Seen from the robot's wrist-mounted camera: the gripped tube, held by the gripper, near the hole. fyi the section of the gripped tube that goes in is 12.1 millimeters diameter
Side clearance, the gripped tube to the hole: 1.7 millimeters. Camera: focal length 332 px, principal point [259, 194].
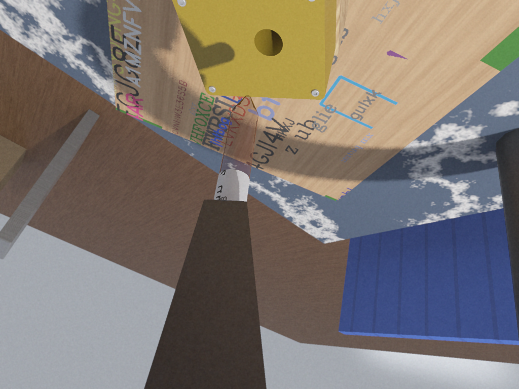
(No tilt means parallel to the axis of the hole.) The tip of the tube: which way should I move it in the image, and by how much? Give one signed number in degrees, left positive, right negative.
-8°

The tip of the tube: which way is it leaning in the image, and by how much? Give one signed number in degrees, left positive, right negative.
8°

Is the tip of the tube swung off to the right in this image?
No.

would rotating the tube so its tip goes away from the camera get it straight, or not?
no

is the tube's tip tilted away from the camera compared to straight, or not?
yes
